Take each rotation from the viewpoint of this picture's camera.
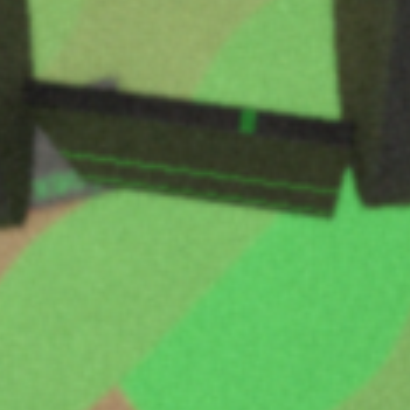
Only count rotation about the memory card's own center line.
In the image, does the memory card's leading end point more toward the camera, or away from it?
Away
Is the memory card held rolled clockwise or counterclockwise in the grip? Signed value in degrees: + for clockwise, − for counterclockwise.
12.1
